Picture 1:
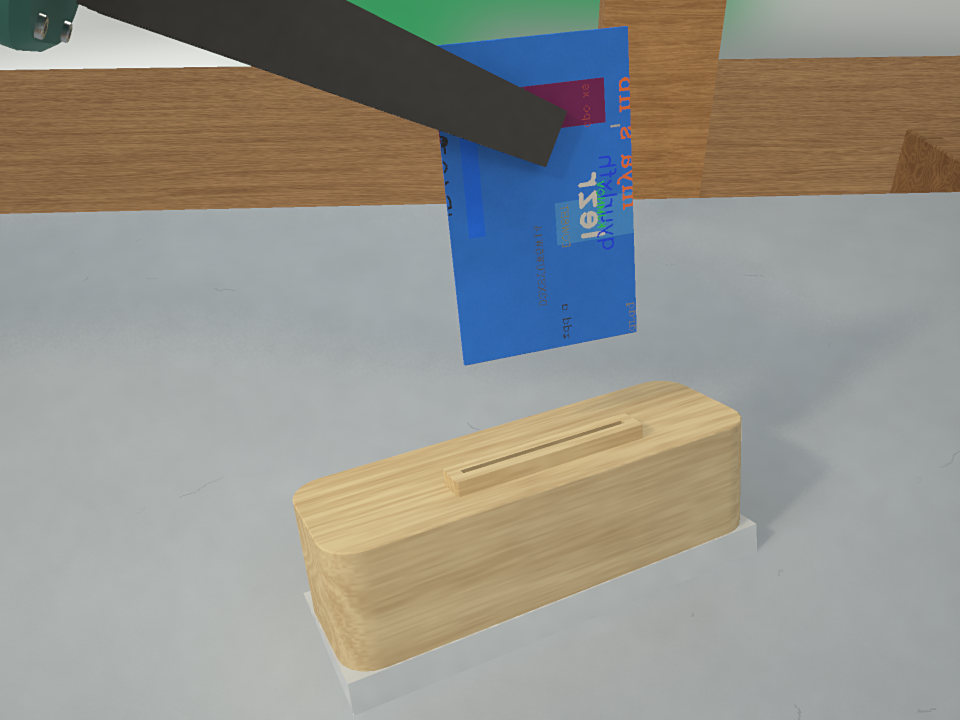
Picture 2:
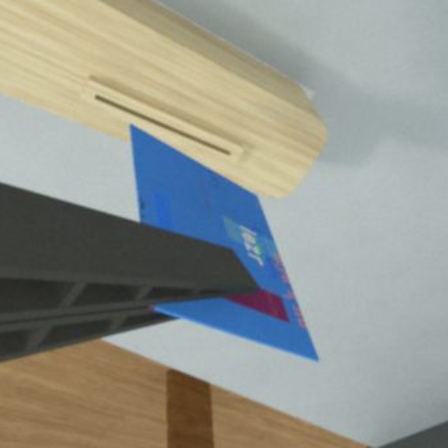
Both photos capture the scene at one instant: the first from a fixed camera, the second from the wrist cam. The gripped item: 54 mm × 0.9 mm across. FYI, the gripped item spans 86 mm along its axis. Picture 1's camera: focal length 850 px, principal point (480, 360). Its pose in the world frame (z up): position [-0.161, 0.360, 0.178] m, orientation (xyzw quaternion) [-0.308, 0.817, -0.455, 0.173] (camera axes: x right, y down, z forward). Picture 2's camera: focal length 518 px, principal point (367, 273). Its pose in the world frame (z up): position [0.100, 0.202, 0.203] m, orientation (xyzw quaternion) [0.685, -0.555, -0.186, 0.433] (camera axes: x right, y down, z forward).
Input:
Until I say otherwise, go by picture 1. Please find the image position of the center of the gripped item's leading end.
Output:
(552, 348)

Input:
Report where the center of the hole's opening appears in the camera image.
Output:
(545, 445)

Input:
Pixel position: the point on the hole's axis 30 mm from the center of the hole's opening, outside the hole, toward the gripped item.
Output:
(538, 351)

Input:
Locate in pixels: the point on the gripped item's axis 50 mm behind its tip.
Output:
(540, 176)

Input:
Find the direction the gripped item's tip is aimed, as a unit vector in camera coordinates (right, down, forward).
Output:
[0.09, 0.93, 0.36]

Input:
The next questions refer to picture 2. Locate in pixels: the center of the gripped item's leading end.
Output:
(199, 163)

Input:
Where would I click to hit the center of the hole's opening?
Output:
(168, 127)

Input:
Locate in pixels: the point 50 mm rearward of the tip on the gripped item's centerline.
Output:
(222, 250)

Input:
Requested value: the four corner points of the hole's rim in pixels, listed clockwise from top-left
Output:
(97, 94), (231, 152), (229, 156), (95, 99)

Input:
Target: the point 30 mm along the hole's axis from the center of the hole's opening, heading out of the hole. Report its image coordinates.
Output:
(177, 168)

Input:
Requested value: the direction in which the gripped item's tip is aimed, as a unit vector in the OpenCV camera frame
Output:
[-0.35, -0.67, 0.65]

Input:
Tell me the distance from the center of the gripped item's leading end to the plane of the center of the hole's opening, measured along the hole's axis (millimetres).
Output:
28.2 mm

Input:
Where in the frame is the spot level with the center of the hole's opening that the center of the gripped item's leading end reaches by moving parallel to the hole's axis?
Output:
(189, 126)

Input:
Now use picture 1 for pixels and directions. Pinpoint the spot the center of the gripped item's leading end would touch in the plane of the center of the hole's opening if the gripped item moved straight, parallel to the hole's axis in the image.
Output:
(558, 434)

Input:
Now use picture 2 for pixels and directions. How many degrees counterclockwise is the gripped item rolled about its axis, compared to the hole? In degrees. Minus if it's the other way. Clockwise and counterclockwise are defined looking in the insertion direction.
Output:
-9

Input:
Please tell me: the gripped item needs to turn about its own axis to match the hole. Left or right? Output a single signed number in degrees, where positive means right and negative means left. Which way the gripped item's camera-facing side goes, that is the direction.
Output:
-9

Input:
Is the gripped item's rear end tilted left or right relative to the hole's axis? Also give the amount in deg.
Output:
0°

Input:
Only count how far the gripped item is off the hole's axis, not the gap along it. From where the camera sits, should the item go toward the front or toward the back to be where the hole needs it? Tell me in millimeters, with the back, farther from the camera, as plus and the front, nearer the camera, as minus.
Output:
-0.6 mm

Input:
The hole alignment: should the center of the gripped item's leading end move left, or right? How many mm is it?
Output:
Left, 7.9 mm

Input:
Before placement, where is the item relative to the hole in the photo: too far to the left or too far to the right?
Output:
It's too far to the right.
